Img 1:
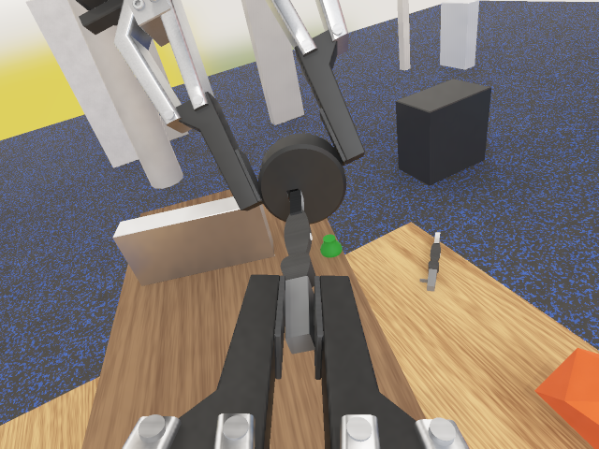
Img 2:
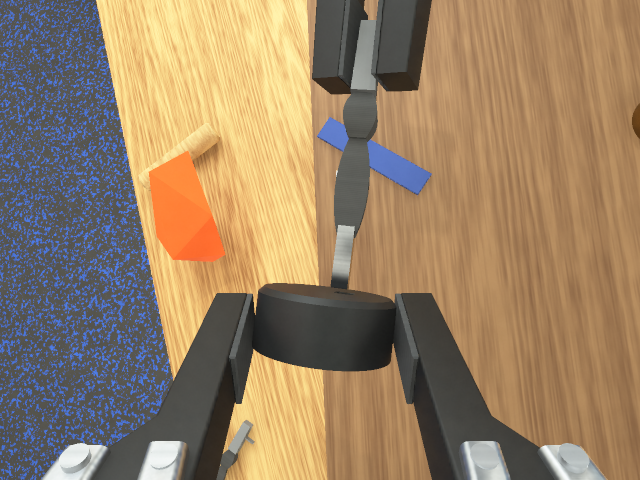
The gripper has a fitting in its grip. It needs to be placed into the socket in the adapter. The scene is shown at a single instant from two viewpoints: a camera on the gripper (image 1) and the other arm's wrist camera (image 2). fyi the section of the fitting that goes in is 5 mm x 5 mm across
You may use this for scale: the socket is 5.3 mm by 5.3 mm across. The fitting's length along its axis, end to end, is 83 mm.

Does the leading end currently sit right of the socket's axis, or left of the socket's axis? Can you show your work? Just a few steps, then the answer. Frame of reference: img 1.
Leading end at [297, 195], socket at [293, 195]
Gap along the axis ≈ 1.3 mm
Pushed straight in, it lands at [297, 194]
Its miss has a component of 3.3 px right
Scale that way ≈ 2.19 px/mm
Offset = 3.3 / 2.19 = 1.5 mm
Final answer: Right
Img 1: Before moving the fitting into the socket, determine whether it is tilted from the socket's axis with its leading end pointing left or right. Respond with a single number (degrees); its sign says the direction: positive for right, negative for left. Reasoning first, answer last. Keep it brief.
Leading end at [297, 195]
50 mm back along its center line: [298, 266]
If it were straight, that would be at [296, 259]
The difference has a component of 2.0 px right
At about 2.91 px/mm, that's 2.0 / 2.91 = 0.7 mm
Its back end leans asin(0.7 / 50) = 1° that way, so its leading end points left
Final answer: -1
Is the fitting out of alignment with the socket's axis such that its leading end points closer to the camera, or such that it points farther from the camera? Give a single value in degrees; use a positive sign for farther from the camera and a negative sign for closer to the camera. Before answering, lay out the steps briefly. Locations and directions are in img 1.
If it were straight, the fitting would be seen about 26° from end-on
It's seen about 29° from end-on
Its back end leans 29 - 26 = 3° farther from the camera, so its leading end points closer to the camera
Final answer: -3
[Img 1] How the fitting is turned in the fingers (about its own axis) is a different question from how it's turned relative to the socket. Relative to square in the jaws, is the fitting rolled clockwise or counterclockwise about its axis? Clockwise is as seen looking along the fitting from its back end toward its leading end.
Counterclockwise
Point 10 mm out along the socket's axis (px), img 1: [293, 205]
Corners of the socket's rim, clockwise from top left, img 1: [286, 191], [298, 188], [300, 198], [289, 201]
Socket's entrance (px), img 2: [344, 293]
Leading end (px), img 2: [339, 288]
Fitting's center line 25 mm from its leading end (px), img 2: [349, 206]
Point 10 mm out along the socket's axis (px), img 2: [348, 259]
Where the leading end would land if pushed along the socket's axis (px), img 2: [339, 292]
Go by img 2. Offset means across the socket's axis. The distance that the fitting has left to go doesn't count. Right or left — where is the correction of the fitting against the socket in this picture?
Right
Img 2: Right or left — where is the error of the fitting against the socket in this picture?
Left
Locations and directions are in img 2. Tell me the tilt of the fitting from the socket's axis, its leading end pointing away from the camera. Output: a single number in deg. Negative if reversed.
-3
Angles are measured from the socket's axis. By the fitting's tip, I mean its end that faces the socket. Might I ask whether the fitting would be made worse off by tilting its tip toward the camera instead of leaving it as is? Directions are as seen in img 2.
Yes
